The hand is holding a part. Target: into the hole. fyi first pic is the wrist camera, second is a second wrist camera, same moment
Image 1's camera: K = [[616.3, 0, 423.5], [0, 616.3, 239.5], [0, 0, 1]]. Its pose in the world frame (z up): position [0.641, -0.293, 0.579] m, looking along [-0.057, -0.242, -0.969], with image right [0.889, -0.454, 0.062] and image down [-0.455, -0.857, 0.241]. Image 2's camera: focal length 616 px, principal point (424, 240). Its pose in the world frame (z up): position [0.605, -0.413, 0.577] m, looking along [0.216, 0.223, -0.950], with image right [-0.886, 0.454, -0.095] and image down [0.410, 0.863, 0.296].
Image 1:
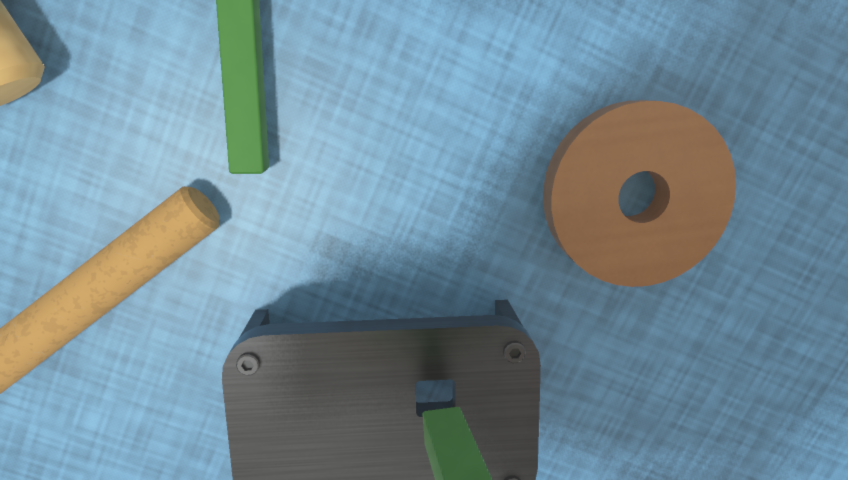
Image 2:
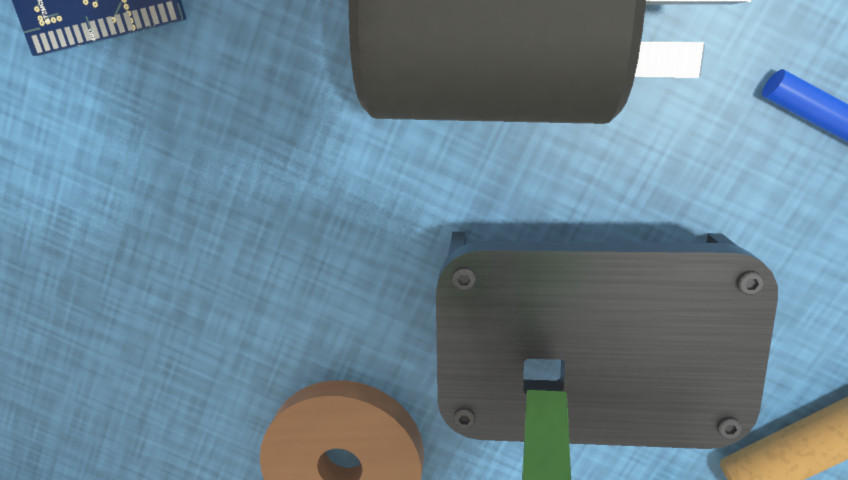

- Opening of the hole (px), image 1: (435, 398)
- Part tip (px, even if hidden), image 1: (442, 425)
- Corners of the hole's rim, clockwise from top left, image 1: (415, 381), (455, 379), (455, 415), (416, 417)
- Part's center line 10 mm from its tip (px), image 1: (452, 454)
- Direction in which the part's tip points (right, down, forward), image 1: [-0.15, -0.21, 0.97]
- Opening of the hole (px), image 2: (543, 377)
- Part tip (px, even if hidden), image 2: (546, 406)
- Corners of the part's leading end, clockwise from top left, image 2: (529, 390), (564, 392), (563, 421), (530, 419)
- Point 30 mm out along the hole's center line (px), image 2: (561, 477)
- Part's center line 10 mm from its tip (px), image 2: (546, 440)
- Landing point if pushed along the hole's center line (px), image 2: (541, 377)
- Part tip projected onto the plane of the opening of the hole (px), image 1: (437, 398)
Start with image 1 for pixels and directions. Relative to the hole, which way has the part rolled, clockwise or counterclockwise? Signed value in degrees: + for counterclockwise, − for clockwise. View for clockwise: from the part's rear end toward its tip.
2
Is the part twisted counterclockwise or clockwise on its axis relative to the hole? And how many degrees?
2 deg counterclockwise
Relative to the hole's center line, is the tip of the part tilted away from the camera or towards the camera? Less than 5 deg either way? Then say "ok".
ok
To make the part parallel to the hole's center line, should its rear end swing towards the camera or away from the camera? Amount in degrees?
1 deg away
